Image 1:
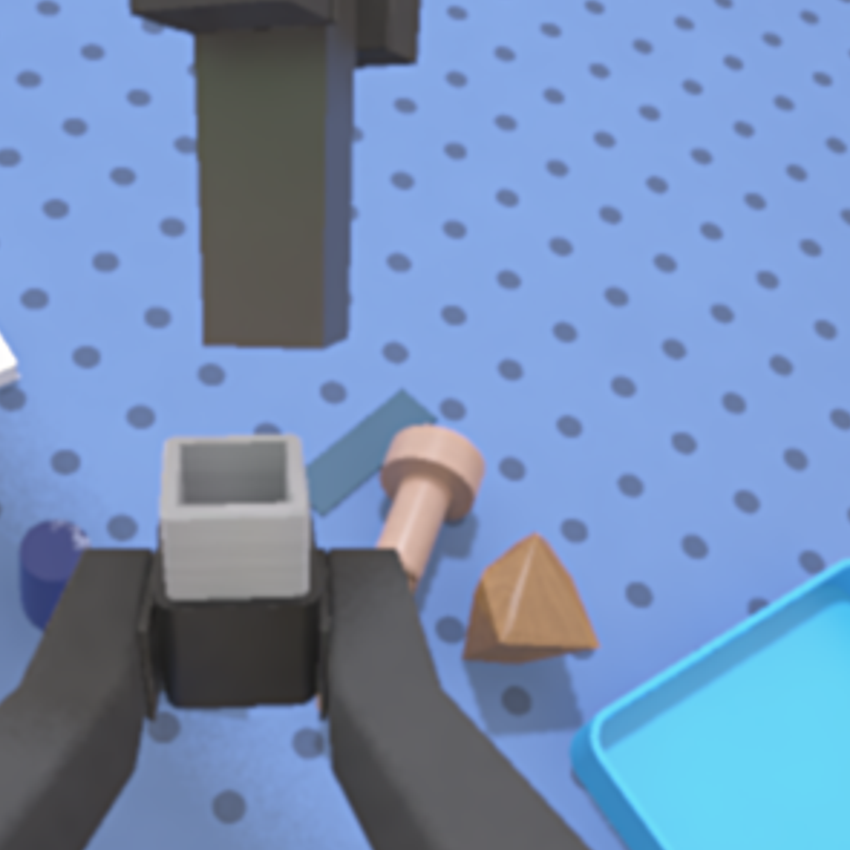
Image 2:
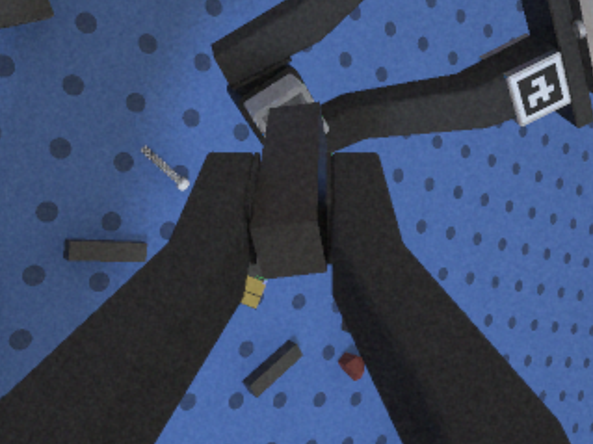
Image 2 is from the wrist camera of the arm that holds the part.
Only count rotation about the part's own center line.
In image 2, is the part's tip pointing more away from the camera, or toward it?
Away
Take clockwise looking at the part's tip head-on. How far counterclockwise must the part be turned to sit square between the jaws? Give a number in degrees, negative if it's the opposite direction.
9
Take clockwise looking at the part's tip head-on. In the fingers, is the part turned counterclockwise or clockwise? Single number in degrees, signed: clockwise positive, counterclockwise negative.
9
